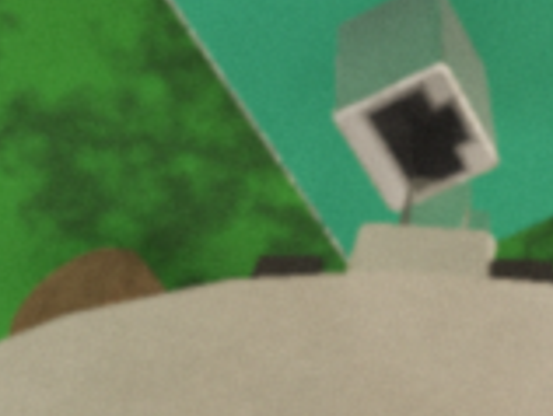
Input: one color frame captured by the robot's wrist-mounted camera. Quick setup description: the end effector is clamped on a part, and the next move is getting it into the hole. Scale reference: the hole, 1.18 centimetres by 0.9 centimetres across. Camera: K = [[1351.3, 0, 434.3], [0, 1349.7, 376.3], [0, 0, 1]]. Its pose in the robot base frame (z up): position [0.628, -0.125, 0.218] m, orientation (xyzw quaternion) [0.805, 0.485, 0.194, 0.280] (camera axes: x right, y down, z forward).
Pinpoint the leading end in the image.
(439, 227)

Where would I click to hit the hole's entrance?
(417, 142)

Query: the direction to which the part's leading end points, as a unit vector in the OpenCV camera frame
[0.10, -0.54, 0.84]

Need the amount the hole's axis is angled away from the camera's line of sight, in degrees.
30.0

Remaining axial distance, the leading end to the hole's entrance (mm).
10.8 mm

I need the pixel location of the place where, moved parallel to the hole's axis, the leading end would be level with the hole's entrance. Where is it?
(435, 175)

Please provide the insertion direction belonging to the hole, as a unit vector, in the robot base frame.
[0.00, 0.00, -1.00]

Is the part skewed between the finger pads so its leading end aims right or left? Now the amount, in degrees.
6.2° right

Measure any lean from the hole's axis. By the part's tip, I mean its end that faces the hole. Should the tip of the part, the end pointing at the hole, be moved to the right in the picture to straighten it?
No

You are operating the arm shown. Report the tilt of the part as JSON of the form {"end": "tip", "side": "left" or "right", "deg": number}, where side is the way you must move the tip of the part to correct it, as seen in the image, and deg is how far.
{"end": "tip", "side": "left", "deg": 7.6}

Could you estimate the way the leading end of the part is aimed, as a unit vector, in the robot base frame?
[0.17, 0.07, -0.98]

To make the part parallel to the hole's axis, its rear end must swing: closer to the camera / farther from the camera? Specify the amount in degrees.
7.4° farther

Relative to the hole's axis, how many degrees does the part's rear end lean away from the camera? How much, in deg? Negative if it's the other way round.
-7.4

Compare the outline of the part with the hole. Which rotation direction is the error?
Clockwise

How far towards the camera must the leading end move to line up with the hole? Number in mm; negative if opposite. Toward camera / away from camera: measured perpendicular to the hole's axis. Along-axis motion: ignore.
4.6

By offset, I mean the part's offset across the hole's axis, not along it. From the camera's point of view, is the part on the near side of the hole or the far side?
The far side.
